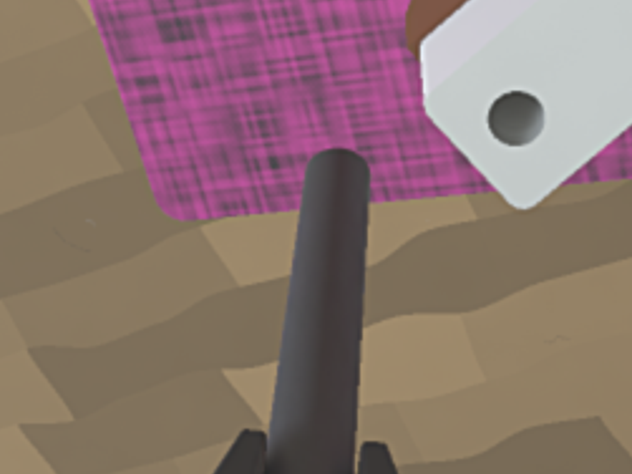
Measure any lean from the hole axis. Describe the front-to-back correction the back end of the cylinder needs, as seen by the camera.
Leaning toward the camera

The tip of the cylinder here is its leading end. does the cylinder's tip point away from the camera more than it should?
no

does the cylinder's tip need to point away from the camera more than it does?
yes

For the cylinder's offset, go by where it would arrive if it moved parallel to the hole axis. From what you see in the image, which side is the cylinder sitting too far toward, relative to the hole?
The left

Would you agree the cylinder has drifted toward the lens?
Yes

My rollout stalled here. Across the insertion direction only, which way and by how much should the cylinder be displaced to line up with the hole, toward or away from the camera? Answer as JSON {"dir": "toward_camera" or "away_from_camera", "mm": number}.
{"dir": "away_from_camera", "mm": 7}

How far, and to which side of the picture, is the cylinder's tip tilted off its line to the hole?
2° to the right
